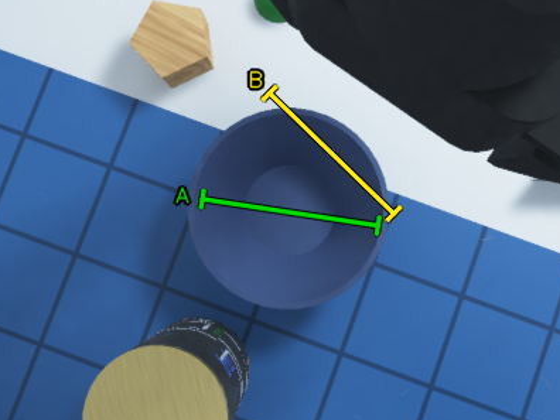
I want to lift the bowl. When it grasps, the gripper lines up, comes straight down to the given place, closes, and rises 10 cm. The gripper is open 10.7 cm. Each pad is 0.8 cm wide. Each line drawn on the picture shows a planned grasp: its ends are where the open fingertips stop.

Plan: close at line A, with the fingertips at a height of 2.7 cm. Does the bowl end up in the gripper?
No
